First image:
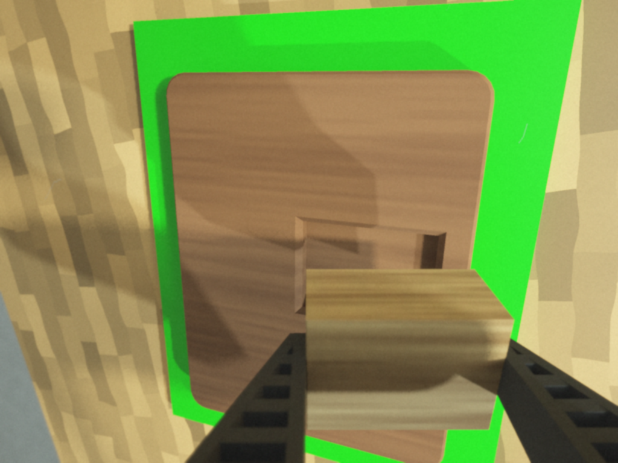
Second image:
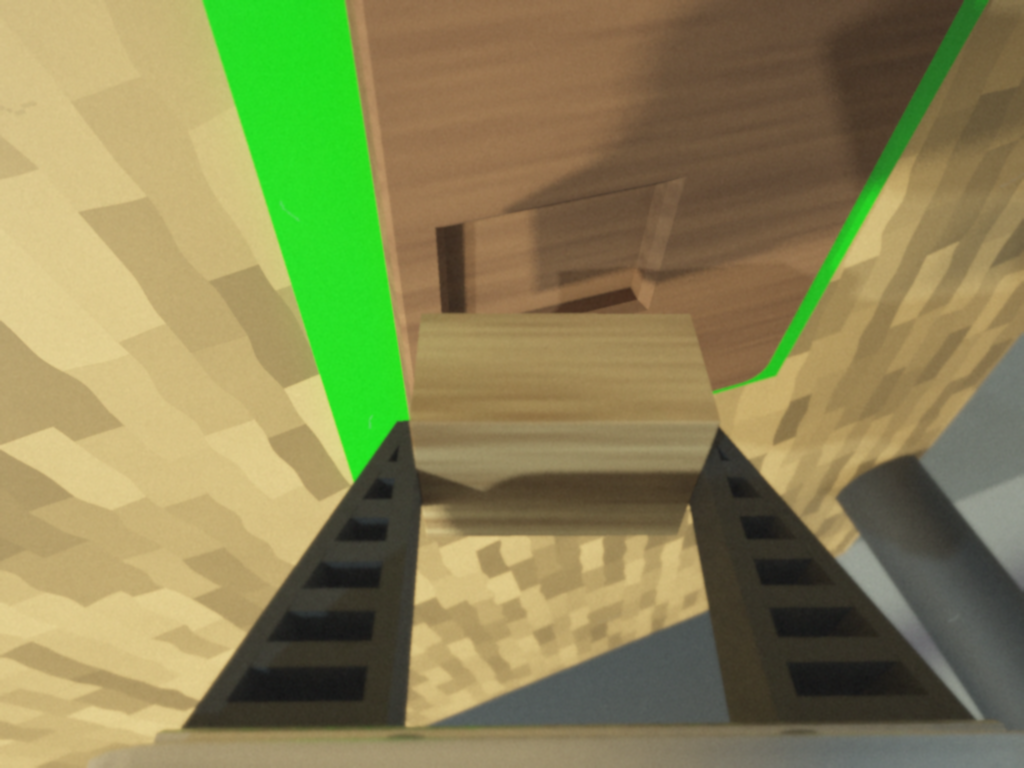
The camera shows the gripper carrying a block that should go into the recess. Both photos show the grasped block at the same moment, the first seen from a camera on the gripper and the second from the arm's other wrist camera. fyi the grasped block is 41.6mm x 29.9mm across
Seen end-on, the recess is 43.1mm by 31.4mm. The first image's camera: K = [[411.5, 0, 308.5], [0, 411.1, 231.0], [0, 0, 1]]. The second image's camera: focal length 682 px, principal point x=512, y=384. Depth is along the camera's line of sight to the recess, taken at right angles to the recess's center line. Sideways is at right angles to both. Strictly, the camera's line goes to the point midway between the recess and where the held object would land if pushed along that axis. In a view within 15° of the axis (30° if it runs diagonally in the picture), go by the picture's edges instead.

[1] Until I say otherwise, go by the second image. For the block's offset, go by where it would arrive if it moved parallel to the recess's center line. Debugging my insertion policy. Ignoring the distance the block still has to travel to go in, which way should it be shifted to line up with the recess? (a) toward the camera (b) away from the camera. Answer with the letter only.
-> b
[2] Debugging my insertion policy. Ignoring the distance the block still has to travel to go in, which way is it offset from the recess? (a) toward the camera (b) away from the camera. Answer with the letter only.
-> a
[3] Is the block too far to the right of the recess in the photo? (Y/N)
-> N
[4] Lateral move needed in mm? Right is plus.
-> 9.6 mm
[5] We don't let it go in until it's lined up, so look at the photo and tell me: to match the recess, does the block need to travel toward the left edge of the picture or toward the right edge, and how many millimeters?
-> Toward the right edge, 9.6 mm
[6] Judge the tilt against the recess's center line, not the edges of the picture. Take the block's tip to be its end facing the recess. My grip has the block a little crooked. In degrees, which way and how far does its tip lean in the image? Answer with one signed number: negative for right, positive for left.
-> -15°
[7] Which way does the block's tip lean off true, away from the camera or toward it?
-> Away
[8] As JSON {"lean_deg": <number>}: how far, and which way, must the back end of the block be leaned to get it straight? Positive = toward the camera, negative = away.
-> {"lean_deg": -13}
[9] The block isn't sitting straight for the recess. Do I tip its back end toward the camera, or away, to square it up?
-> Away
